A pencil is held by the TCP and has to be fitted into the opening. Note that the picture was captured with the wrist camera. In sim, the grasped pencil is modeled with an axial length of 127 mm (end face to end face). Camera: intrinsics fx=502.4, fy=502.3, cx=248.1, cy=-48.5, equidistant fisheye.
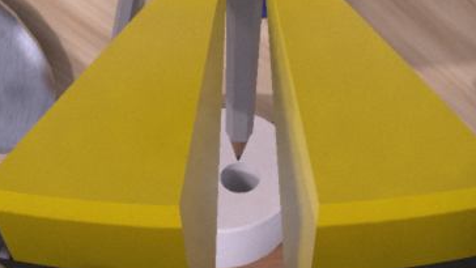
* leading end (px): [238, 159]
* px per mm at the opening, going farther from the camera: 2.0
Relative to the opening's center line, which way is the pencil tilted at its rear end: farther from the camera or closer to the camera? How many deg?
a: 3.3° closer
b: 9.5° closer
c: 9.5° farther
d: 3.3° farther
b
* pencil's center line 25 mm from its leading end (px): [239, 120]
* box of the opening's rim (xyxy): [220, 162, 260, 192]
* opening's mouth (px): [240, 177]
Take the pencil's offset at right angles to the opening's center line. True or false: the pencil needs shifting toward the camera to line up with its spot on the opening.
False
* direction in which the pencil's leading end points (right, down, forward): [-0.04, 0.81, 0.59]
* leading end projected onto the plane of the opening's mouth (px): [238, 190]
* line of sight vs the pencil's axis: 30.1°
